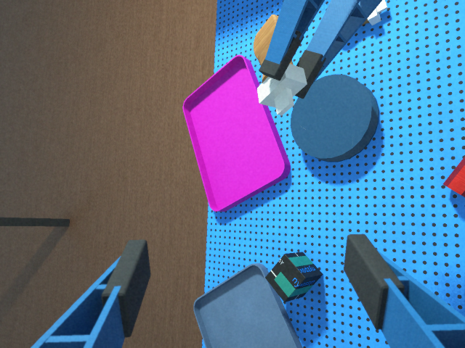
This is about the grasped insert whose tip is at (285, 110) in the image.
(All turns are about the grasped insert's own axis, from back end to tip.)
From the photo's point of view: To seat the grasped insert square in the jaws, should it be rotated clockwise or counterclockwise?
Clockwise

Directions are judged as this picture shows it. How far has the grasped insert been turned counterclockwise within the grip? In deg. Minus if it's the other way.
19

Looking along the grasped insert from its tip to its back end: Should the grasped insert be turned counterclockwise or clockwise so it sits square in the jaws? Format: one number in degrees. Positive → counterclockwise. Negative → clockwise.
-19

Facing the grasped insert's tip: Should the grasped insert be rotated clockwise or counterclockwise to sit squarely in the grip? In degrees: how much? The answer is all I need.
Clockwise, 19°
